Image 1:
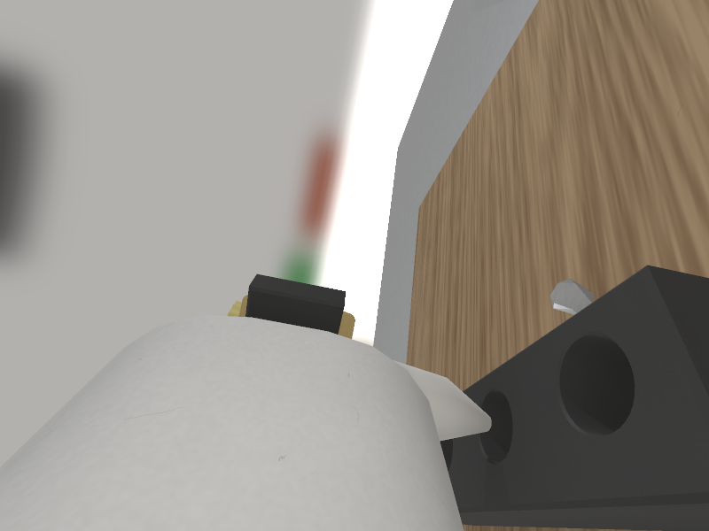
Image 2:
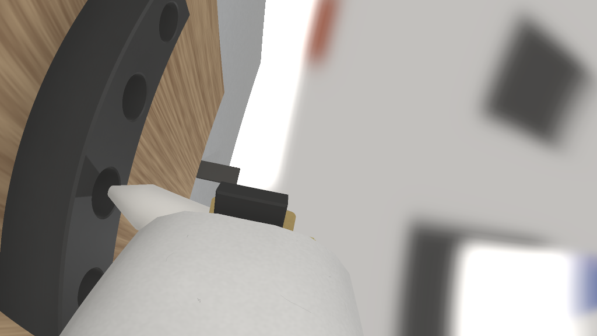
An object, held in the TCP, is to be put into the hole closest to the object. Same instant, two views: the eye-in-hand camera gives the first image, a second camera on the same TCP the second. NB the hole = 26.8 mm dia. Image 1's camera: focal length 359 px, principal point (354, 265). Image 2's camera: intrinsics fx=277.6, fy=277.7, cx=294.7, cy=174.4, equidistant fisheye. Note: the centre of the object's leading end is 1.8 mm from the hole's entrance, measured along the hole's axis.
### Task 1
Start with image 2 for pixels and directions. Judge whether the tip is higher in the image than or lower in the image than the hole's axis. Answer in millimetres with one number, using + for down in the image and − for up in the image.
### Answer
-1.5
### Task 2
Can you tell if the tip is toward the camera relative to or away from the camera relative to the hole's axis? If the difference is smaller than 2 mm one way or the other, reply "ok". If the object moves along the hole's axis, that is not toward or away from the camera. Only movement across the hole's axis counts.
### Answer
ok
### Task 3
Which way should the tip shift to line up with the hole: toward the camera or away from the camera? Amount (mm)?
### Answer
Toward, 0.4 mm
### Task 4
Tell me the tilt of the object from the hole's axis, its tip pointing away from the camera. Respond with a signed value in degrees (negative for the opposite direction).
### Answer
-4.5
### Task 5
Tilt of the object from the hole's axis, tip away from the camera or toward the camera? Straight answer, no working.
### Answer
Toward
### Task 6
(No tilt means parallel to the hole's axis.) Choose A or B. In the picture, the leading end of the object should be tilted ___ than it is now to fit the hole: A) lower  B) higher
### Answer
A
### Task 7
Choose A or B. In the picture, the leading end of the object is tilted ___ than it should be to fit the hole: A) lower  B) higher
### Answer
B
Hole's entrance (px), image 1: (493, 424)
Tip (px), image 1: (486, 423)
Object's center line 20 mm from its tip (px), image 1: (442, 409)
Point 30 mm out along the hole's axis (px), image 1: (420, 412)
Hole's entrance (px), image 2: (107, 193)
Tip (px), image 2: (110, 191)
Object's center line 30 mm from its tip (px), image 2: (158, 212)
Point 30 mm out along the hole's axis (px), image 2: (155, 206)
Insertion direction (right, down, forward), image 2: [-0.98, -0.20, -0.07]
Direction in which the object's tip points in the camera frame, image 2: [-0.93, -0.35, -0.12]
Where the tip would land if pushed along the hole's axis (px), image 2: (108, 190)
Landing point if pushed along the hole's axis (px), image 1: (491, 424)
